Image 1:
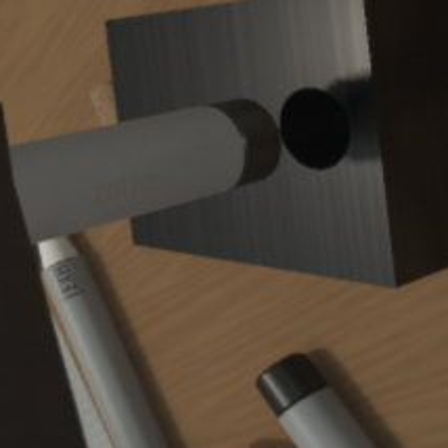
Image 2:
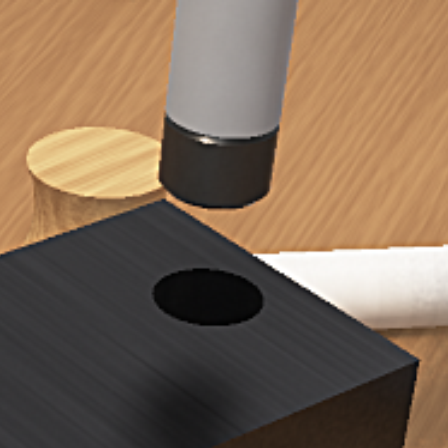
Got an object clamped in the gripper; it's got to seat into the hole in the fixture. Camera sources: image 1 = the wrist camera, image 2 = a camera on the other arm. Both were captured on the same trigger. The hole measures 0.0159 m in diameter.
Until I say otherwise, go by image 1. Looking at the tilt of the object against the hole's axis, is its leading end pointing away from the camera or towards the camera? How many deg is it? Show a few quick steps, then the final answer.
Leading end at [249, 139]
30 mm back along its center line: [128, 168]
If it were straight, that would be at [123, 169]
The difference has a component of 4.8 px towards the camera
At about 3.95 px/mm, that's 4.8 / 3.95 = 1.2 mm
Its rear end leans asin(1.2 / 30) = 2° that way, so its leading end points away from the camera
Answer: 2° away
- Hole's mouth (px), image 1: [313, 128]
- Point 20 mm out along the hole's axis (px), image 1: [239, 146]
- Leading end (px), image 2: [213, 187]
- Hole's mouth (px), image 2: [208, 296]
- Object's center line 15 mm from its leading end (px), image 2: [226, 82]
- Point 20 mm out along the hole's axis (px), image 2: [221, 167]
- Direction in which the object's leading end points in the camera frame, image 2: [-0.07, 0.77, 0.64]
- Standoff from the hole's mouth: 16.9 mm
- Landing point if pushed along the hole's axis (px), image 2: [202, 295]
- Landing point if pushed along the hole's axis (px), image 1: [310, 124]
